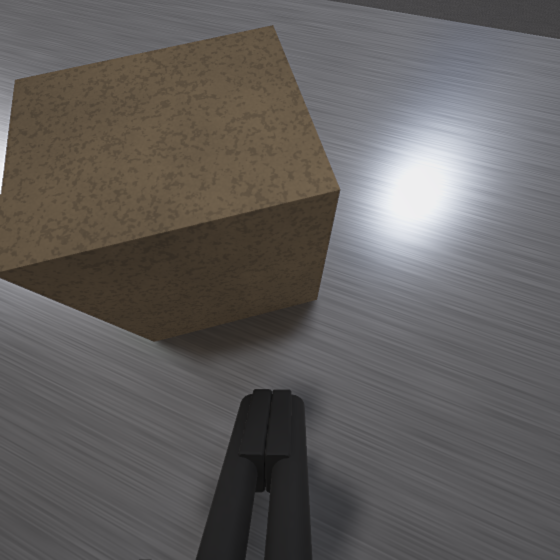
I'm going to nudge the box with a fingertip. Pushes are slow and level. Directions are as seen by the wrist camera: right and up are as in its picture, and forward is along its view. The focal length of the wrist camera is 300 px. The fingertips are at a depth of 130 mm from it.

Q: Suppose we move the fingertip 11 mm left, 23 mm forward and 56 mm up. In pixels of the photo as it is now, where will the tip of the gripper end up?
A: (251, 275)

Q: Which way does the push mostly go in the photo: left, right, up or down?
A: up

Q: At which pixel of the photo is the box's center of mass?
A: (201, 215)

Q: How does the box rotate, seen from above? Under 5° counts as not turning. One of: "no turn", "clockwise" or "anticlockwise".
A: anticlockwise
